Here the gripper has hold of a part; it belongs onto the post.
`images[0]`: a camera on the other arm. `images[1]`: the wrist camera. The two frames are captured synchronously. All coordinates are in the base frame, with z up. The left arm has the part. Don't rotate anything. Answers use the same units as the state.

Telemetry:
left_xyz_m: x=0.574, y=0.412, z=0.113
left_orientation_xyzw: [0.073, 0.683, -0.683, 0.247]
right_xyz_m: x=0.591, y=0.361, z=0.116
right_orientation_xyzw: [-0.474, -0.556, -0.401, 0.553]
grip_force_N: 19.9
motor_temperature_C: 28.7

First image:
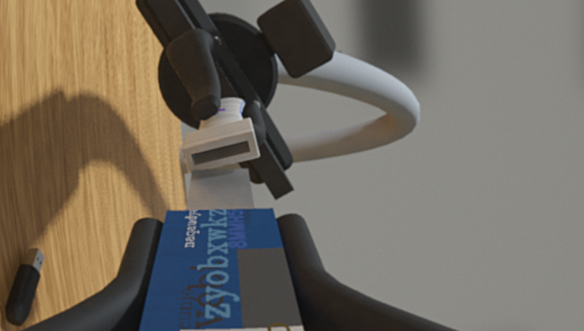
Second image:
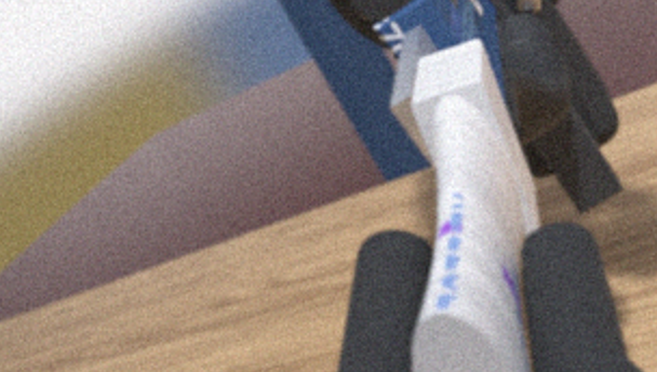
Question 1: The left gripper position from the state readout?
x=0.574, y=0.412, z=0.113
